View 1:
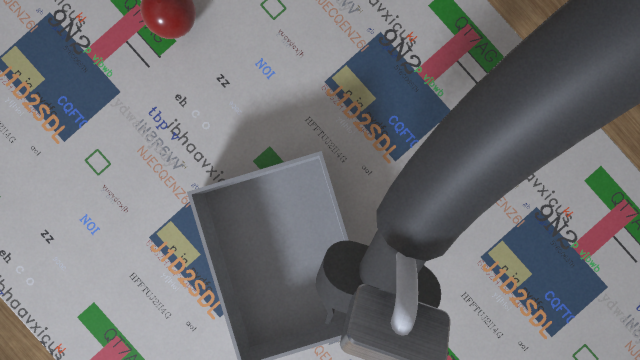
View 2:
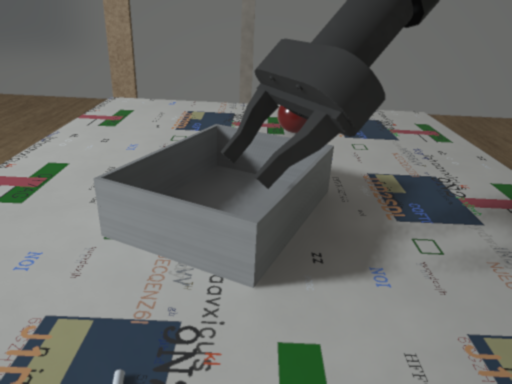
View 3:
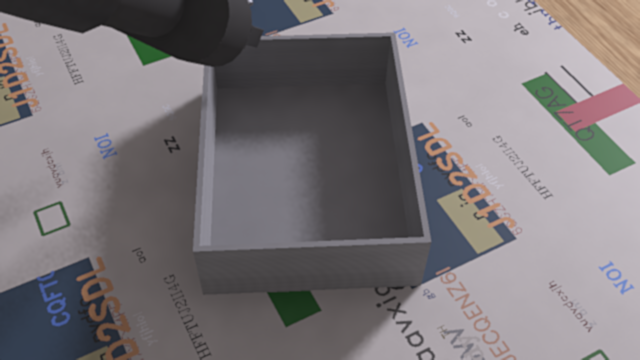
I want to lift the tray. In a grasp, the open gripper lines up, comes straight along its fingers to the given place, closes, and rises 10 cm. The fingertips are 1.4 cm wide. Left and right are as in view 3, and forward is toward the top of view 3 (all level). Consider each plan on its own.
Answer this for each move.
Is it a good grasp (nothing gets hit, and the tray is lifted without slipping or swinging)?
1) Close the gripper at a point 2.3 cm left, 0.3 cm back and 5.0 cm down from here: No
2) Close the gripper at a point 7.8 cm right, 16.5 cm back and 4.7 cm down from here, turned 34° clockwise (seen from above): Yes
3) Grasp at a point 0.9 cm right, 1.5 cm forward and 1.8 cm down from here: No
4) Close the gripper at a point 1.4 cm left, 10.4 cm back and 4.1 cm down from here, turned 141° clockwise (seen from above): Yes
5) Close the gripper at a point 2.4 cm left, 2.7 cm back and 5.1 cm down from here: No
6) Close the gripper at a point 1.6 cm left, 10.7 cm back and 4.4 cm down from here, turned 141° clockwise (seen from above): Yes
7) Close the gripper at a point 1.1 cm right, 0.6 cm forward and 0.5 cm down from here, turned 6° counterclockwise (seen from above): No
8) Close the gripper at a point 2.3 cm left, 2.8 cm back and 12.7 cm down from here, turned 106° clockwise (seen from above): No
